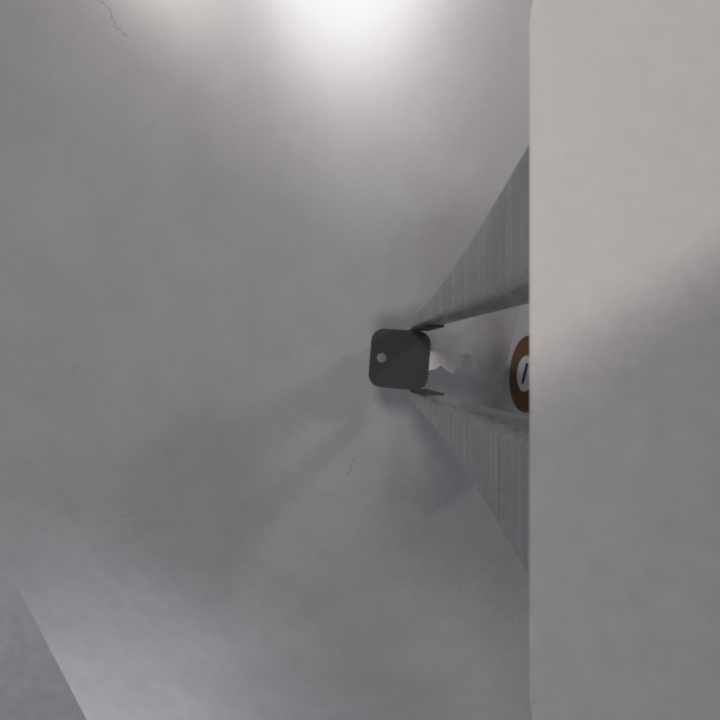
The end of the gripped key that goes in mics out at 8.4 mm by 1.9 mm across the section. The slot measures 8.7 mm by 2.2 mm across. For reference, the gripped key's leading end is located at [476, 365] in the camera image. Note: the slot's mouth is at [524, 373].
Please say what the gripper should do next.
Turn the gripped key 20 deg clockwise, as seen from its tail end. Shift the gripped key 1.8 mm toward the bottom of the picture and 1.9 mm toward the viewer. Then push it straight in.
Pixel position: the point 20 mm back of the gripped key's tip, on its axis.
[426, 361]
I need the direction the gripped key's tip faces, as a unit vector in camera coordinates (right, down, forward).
[0.99, 0.08, -0.08]
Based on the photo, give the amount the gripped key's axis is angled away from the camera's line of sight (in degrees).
74
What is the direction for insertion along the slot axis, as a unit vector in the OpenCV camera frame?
[0.99, 0.08, -0.08]
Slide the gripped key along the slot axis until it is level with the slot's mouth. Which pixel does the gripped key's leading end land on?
[523, 368]
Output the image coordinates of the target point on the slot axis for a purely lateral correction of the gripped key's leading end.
[477, 369]
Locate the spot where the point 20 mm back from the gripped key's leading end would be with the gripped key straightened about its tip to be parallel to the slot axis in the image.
[426, 361]
